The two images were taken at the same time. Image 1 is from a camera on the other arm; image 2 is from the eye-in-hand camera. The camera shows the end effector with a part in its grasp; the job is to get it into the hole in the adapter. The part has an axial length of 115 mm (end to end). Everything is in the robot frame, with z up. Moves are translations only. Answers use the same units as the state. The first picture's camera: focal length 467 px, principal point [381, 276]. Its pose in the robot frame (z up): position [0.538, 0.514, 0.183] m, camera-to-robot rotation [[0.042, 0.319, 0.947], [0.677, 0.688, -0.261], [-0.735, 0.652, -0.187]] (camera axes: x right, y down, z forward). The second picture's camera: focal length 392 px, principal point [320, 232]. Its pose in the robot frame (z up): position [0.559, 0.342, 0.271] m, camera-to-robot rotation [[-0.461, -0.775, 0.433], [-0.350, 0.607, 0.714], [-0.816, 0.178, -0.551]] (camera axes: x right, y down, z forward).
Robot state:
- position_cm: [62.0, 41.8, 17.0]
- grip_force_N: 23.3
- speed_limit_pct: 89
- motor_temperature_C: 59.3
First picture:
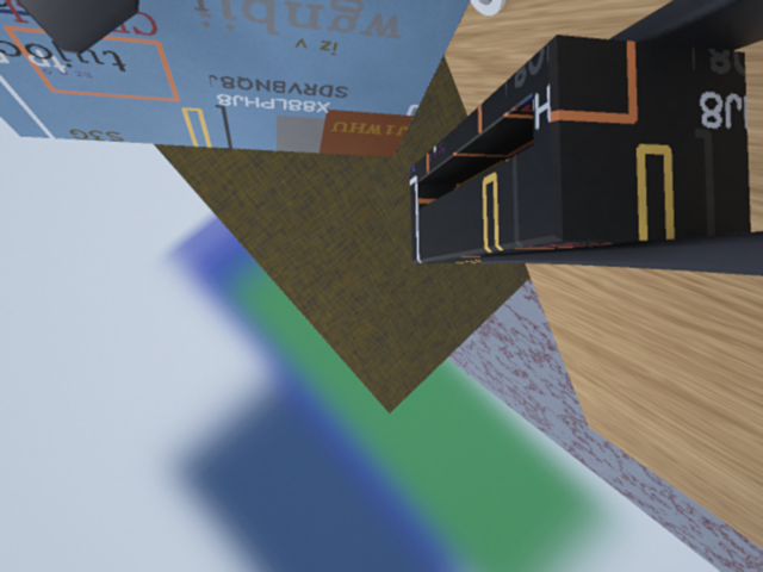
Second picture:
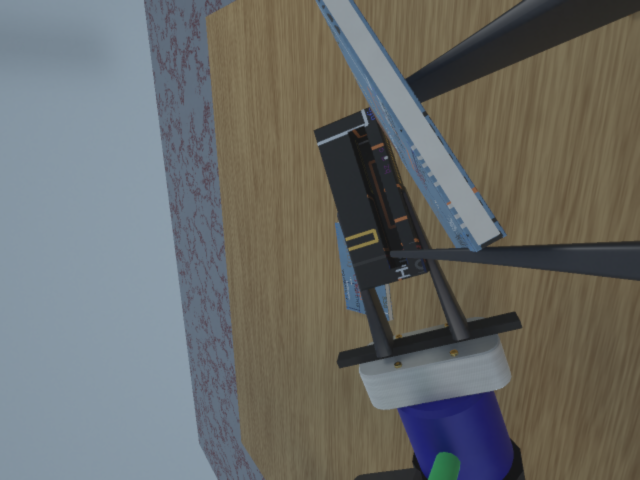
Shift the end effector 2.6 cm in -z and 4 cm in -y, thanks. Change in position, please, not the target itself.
[0.0, -4.0, -2.6]
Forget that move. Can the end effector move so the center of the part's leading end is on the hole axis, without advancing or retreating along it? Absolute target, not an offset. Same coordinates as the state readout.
[62.9, 43.6, 18.6]
